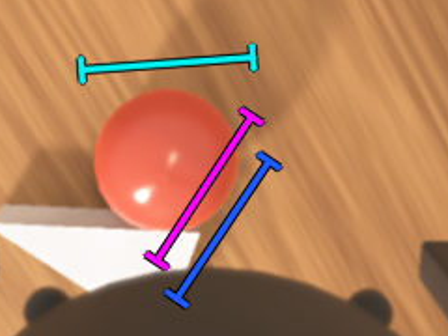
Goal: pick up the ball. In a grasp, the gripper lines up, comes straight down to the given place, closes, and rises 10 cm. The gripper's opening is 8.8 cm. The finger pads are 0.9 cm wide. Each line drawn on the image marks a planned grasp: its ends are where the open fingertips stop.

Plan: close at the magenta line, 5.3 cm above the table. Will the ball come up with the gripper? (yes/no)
no
